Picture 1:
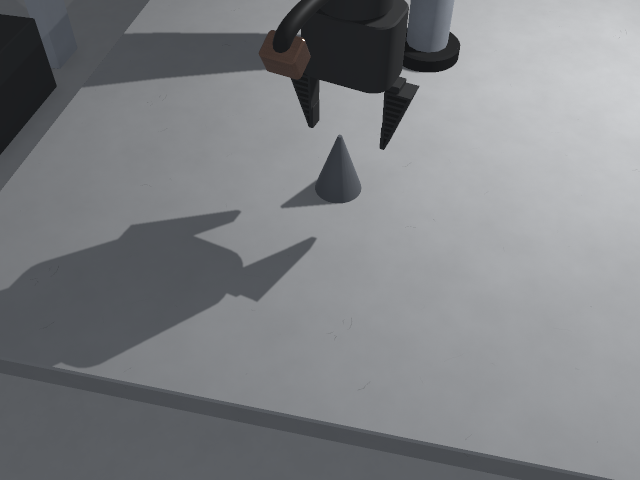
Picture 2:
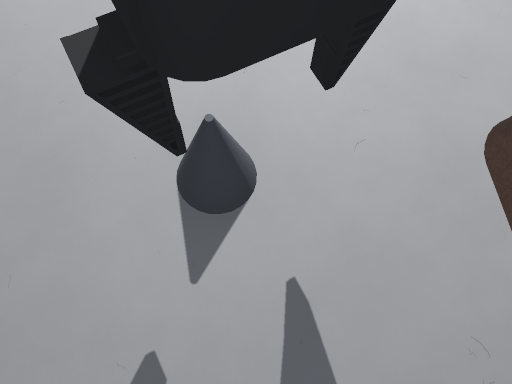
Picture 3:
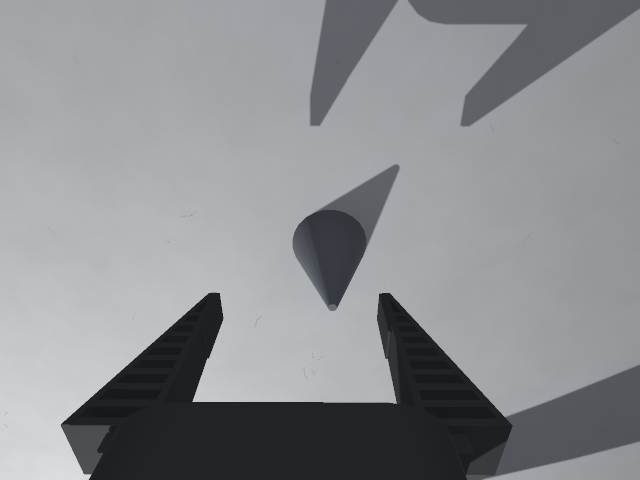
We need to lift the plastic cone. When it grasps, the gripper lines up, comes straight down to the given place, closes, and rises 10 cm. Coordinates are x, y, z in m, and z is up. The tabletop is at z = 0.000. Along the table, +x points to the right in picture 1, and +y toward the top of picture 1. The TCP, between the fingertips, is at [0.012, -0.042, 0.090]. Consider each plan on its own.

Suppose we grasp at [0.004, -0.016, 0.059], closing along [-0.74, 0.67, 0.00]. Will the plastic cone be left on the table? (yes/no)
no

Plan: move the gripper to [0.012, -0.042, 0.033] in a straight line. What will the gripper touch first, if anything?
Nothing

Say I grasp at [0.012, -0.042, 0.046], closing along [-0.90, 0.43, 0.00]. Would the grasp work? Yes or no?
No
